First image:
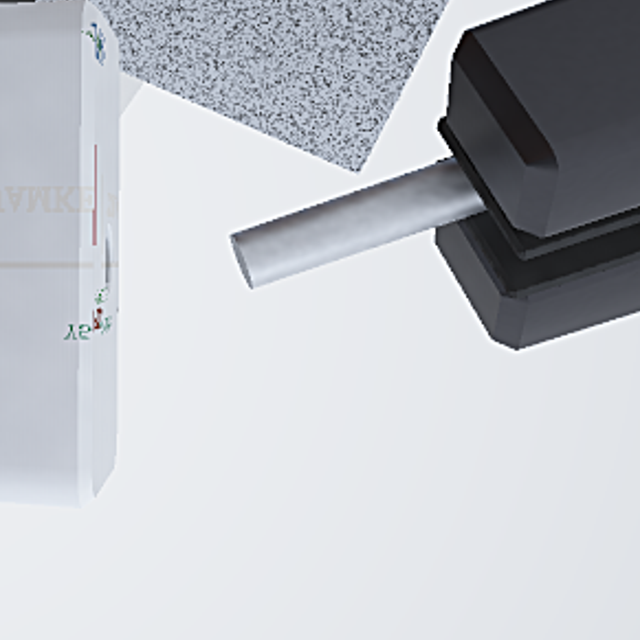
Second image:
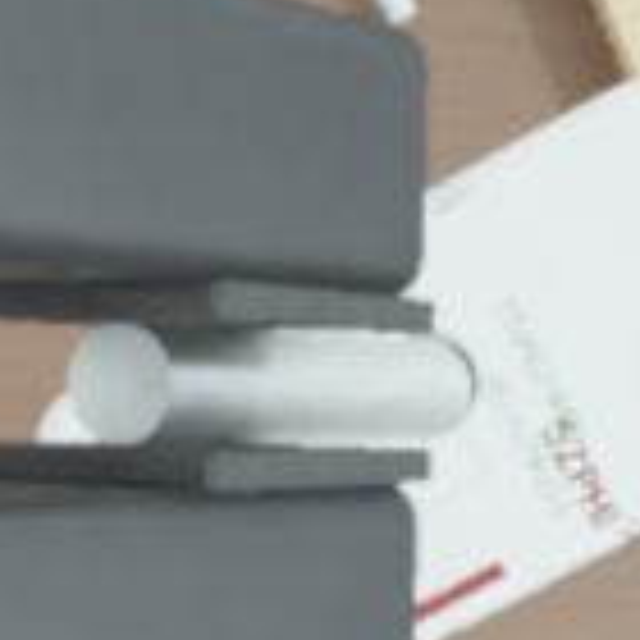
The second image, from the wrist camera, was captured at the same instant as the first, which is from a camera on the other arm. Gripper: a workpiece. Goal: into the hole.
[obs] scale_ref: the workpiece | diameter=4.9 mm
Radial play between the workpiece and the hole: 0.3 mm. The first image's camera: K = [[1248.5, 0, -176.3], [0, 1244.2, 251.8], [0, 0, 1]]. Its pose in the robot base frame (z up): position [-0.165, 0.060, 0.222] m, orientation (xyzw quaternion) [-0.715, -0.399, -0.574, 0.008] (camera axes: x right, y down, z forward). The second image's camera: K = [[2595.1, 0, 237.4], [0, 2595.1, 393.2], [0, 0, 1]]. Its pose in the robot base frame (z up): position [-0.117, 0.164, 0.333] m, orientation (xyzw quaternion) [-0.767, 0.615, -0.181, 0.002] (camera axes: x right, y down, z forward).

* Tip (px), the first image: (241, 261)
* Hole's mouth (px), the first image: (109, 258)
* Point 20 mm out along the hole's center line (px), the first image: (359, 260)
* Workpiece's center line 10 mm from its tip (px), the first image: (362, 220)
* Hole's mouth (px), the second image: (425, 382)
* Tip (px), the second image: (426, 391)
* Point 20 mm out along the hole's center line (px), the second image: (392, 350)
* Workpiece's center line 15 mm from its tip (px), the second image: (278, 387)
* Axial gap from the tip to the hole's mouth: 11 mm
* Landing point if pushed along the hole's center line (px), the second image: (441, 405)
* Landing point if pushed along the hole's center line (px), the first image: (107, 260)

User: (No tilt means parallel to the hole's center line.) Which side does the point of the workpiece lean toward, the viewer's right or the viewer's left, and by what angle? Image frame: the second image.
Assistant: The viewer's right, 22°

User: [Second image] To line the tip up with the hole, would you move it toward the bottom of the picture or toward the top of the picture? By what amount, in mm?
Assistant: 1 mm up

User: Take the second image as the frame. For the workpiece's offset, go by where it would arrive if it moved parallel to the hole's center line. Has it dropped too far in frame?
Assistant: Yes

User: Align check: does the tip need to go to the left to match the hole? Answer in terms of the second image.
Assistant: Yes

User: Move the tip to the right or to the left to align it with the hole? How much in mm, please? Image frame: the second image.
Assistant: 1 mm left

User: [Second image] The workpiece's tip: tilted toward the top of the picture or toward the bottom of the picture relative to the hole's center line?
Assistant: Up

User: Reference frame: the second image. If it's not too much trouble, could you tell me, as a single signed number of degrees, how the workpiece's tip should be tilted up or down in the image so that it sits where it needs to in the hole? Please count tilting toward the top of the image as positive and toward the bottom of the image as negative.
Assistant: -3°

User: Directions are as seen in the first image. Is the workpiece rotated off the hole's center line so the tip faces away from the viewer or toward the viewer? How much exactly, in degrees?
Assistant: 8° toward

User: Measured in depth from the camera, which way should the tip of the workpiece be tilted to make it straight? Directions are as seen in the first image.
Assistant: Away from the camera
